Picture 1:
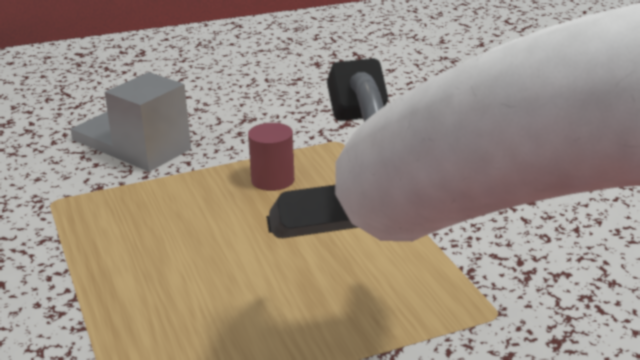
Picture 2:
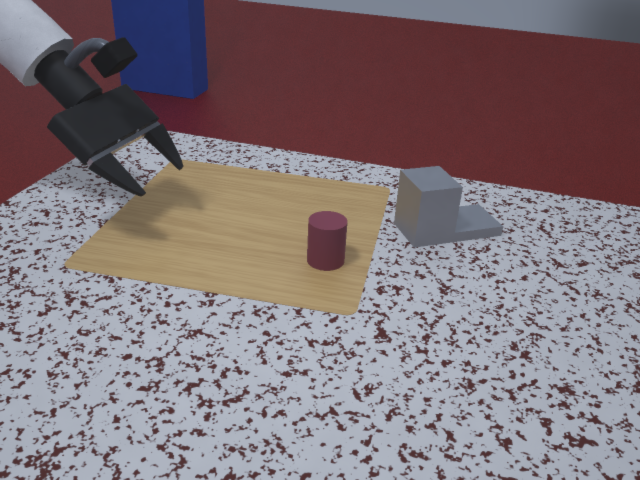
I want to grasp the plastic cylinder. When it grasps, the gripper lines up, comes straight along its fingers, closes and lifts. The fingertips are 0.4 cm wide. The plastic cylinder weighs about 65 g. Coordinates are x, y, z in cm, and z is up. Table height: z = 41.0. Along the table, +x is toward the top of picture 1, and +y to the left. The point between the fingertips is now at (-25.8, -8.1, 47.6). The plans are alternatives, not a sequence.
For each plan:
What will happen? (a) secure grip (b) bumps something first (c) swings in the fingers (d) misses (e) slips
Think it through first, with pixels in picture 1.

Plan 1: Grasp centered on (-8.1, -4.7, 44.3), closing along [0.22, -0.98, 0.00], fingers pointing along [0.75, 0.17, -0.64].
Open fingertips: (266, 155) and (338, 146)
Their height above the table: 3.3 cm
Way in: a finger hits the plastic cylinder at (267, 150).
Answer: b

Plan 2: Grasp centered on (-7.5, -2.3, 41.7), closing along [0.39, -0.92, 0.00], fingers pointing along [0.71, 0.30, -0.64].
Open fingertips: (245, 180) and (311, 165)
Their height above the table: 0.7 cm
Way in: clear.
The fingers overlap it by 2.8 cm from their tips.
Width at the pads: 4.1 cm
Once gripped, the pads press on it head-on.
Weight: about 65 g
Center of mass: (271, 156)
The pads can hold that.
Answer: a

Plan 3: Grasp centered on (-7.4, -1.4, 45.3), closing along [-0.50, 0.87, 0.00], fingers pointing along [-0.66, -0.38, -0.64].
Open fingertips: (234, 148) and (299, 130)
Their height above the table: 4.3 cm
Way in: clear.
The fingers overlap it by 1.6 cm from their tips.
Width at the pads: 4.1 cm
Once gripped, the pads press on it about 10° from head-on.
Weight: about 65 g
Center of mass: (271, 156)
The pads can hold that.
Answer: a

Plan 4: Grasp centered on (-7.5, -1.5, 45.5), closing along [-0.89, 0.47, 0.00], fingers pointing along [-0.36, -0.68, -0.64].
Open fingertips: (248, 153) and (286, 123)
Their height above the table: 4.5 cm
Way in: clear.
The fingers overlap it by 1.3 cm from their tips.
Width at the pads: 4.1 cm
Once gripped, the pads press on it about 10° from head-on.
Weight: about 65 g
Center of mass: (271, 156)
The pads can hold that.
Answer: a

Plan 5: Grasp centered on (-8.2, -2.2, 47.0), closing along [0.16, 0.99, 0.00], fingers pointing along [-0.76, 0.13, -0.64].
Open fingertips: (238, 124) and (311, 129)
Their height above the table: 6.0 cm
Way in: clear.
Between the pads: nothing. They close 0.9 cm to the side of it.
Answer: d
